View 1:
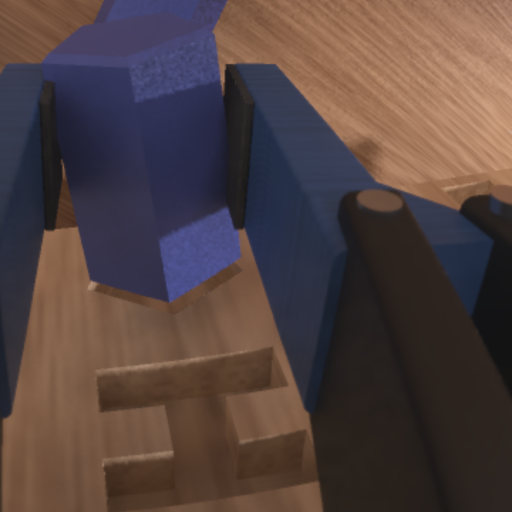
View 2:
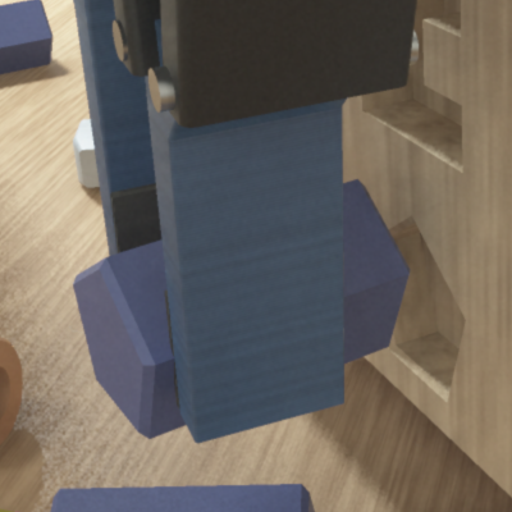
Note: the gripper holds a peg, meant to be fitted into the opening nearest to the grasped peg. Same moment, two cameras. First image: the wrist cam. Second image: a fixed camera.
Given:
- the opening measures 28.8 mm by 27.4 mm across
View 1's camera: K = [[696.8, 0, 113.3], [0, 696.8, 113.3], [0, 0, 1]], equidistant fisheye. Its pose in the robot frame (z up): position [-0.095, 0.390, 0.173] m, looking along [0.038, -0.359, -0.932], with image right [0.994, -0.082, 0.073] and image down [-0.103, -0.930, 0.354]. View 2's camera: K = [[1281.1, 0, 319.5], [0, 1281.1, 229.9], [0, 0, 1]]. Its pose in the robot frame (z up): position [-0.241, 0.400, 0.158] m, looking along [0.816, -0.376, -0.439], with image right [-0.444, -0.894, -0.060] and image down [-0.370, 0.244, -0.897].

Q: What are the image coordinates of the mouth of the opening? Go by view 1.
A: [162, 266]

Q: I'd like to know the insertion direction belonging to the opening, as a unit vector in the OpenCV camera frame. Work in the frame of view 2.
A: [0.89, -0.24, 0.38]

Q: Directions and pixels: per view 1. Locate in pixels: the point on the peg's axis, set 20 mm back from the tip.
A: [148, 164]

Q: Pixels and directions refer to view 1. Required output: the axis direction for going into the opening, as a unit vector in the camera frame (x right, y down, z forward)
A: [0.08, 0.93, 0.36]

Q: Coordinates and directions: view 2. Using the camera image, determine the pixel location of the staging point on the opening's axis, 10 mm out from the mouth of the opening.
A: [360, 322]

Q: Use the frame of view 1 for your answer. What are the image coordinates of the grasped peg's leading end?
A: [164, 261]

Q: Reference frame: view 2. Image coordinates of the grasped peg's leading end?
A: [365, 257]

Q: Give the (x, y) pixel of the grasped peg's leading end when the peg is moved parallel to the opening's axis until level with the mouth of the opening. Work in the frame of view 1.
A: [167, 300]

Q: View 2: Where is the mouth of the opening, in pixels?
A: [414, 306]

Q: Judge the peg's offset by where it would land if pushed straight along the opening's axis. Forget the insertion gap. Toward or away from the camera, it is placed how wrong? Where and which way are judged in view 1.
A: Too much toward the camera

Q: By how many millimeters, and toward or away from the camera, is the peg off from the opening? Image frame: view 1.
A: 11.8 mm toward the camera.

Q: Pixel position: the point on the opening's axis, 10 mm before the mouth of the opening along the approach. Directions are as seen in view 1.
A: [160, 224]

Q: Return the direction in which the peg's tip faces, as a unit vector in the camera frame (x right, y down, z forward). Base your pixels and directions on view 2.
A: [0.85, -0.28, 0.45]

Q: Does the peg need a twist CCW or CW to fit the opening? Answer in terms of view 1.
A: It needs a 4° twist CCW.

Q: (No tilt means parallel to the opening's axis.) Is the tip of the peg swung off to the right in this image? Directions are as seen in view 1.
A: Yes.

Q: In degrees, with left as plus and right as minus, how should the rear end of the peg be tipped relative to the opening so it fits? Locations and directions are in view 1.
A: -5°

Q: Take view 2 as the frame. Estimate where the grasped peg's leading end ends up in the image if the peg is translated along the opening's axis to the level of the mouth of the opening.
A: [415, 243]

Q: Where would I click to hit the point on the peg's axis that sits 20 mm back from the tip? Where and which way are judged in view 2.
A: [253, 296]

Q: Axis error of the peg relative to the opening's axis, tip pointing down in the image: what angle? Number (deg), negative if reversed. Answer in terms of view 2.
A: -3

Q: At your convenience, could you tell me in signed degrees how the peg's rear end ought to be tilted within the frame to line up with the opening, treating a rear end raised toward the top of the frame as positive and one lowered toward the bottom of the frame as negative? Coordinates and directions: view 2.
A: +3°
